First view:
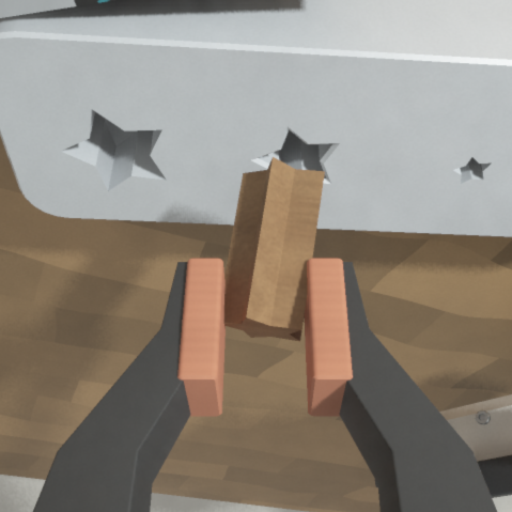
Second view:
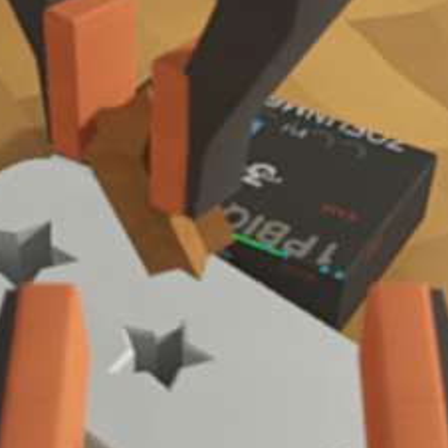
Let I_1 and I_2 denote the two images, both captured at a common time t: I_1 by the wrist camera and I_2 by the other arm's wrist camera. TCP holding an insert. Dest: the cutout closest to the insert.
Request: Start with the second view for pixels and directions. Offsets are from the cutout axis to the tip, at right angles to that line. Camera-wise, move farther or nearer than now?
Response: Nearer
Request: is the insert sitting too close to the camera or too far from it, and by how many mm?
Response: too far from the camera, 11.6 mm
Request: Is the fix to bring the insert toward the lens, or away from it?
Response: Toward the lens, 11.6 mm.
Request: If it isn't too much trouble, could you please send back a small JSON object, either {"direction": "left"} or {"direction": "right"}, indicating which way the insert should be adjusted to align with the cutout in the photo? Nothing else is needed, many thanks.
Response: {"direction": "left"}
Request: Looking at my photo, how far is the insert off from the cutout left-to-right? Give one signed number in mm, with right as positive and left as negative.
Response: +5.5 mm
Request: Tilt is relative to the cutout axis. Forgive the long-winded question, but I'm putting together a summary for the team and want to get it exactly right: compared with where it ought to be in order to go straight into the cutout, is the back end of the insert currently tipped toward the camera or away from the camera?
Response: Toward
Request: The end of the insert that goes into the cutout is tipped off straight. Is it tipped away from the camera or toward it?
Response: away
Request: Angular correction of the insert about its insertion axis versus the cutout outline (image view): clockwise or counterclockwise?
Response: clockwise
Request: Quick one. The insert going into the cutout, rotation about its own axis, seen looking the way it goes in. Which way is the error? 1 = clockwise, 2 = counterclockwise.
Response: 2
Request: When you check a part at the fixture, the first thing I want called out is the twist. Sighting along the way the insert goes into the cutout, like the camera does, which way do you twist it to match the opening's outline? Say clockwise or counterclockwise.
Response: clockwise
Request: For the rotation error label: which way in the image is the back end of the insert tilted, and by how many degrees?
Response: Left, 19°
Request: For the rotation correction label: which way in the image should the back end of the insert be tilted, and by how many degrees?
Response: Right, 19°
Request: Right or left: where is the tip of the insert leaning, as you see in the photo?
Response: right
